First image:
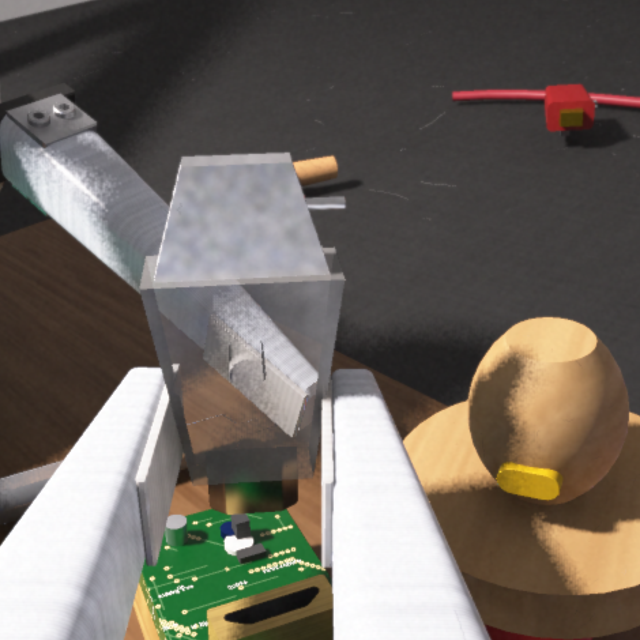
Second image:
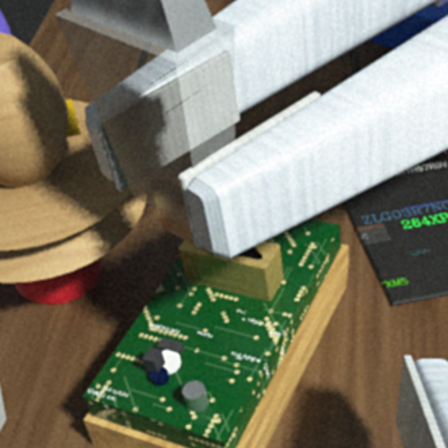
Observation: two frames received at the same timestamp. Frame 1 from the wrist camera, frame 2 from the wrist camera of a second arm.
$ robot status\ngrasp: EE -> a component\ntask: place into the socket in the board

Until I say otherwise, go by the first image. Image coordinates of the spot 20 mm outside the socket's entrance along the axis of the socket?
[272, 512]

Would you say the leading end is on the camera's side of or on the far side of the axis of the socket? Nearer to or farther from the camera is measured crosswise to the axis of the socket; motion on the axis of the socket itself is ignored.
Far side

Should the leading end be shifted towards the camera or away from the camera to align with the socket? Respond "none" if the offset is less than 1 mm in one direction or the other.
Towards

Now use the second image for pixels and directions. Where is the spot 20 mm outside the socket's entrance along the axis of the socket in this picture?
[214, 171]

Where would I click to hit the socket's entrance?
[228, 247]

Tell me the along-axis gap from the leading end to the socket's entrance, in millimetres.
11.7

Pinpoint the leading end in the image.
[191, 239]

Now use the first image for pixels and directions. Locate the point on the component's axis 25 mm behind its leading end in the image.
[248, 383]

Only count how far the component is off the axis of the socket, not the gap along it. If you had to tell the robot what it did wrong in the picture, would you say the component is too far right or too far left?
I'd say it's too far left.

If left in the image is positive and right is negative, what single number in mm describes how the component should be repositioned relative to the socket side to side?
-2.8 mm

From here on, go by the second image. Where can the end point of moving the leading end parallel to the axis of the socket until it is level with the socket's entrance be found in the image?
[201, 281]

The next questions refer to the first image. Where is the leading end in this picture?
[254, 509]

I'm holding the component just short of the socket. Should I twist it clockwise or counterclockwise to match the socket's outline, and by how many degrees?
Counterclockwise, 18 degrees.

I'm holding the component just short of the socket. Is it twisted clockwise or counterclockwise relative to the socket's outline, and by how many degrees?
Clockwise, 18 degrees.

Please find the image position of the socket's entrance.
[274, 607]

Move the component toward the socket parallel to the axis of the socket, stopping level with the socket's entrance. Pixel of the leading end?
[256, 561]

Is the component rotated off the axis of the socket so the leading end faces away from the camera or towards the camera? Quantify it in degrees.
0°
